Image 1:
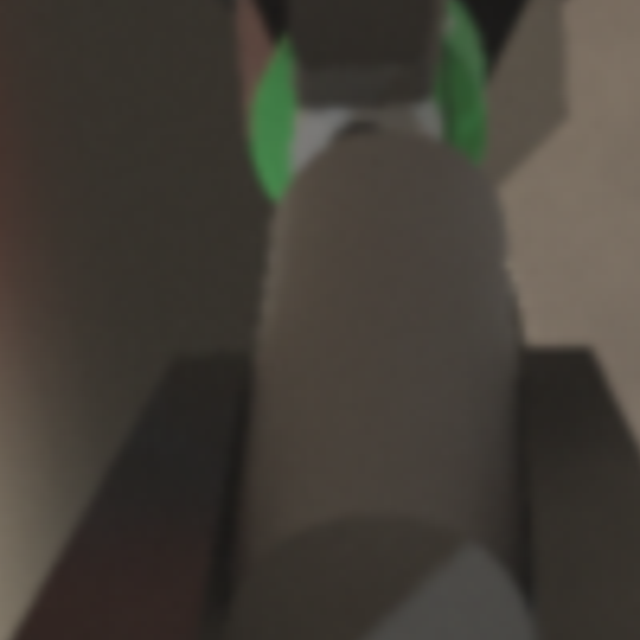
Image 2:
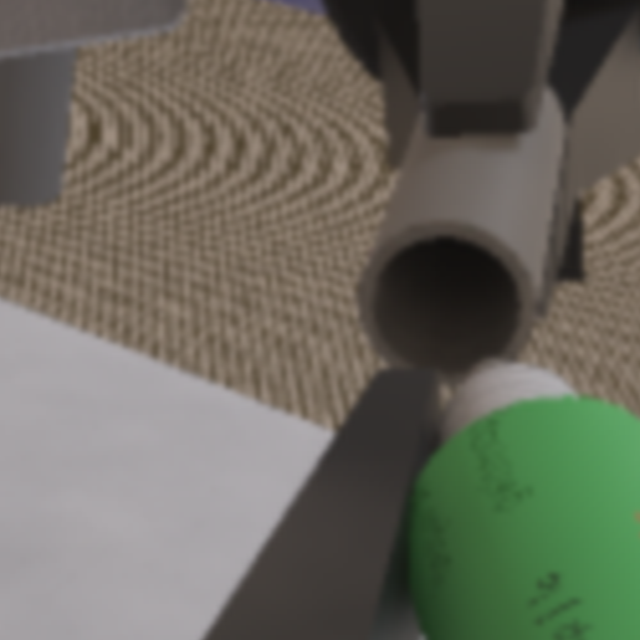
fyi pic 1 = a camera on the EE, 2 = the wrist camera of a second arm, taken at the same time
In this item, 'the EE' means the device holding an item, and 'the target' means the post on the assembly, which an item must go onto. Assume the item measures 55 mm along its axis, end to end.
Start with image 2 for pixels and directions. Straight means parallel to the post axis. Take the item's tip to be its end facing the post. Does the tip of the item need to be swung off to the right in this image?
Yes.

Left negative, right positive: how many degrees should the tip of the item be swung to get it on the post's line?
12.9°

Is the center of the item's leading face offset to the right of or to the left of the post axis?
left

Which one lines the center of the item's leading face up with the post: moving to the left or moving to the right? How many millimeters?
right, 1 mm

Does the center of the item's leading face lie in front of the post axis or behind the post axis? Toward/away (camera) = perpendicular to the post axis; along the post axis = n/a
behind
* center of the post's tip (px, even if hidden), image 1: (357, 181)
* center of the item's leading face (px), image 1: (390, 235)
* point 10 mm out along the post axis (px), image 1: (352, 203)
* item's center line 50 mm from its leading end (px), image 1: (379, 604)
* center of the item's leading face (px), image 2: (446, 306)
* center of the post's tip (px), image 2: (490, 381)
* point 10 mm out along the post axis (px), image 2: (472, 336)
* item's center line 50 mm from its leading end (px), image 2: (489, 142)
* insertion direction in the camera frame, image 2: [0.21, 0.30, -0.93]
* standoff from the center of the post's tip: 26 mm
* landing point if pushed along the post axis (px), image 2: (488, 419)
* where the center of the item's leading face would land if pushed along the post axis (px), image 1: (398, 176)

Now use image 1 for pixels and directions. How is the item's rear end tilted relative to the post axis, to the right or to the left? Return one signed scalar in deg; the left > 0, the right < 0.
-0.7
